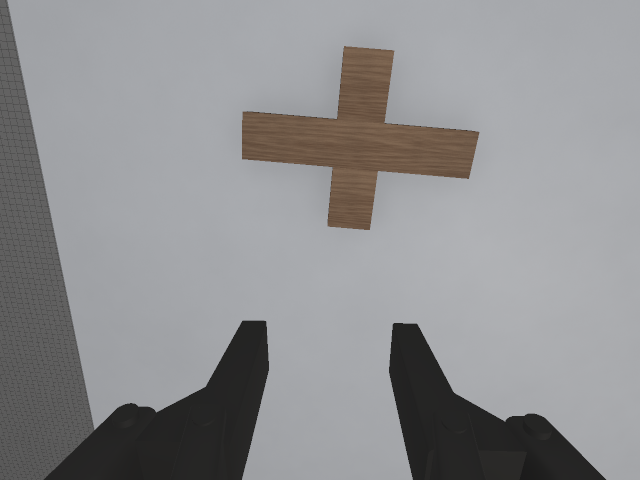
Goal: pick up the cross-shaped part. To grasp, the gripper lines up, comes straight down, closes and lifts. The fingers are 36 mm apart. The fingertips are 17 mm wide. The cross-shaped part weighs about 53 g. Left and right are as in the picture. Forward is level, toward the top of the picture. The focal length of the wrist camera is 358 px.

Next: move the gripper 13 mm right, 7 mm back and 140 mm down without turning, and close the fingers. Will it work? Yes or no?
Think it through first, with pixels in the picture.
Open fingertips: [322, 225] and [376, 226]
Their height above the table: 9 mm
Way in: clear.
The fingers overlap it by 6 mm from their tips.
Width at the pads: 27 mm
Once gripped, the pads press on it head-on.
Weight: about 53 g
Center of mass: [357, 144], 50 mm horizontally from the middle of where it's gripped
The pads can hold that.
Answer: Yes

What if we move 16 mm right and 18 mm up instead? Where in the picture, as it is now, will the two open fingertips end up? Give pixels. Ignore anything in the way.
[321, 395] and [469, 399]

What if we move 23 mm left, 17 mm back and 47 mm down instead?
[236, 309] and [318, 311]

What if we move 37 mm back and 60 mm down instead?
[292, 332] and [366, 333]
